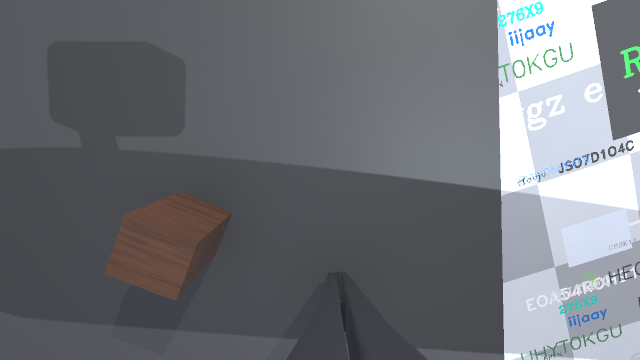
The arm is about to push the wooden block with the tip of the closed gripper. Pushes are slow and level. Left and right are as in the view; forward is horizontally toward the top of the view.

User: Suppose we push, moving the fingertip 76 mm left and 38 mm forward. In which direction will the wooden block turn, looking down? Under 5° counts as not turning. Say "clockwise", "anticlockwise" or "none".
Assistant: anticlockwise
